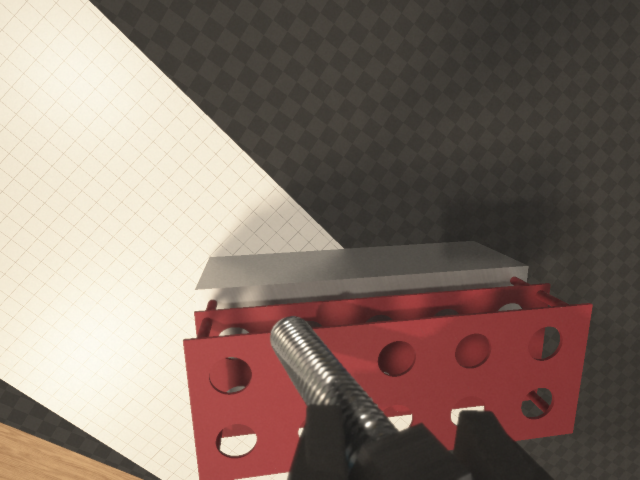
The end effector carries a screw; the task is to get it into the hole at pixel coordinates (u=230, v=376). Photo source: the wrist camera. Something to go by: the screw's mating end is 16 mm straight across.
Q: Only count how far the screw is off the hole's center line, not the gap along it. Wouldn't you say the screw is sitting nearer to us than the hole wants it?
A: Yes
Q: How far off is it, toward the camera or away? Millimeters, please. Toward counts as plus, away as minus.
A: +25 mm
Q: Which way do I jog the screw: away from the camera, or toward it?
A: away
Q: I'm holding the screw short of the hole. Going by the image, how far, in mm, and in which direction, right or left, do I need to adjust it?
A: 23 mm, left
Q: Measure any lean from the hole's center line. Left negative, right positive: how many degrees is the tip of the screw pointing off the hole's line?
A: -14°
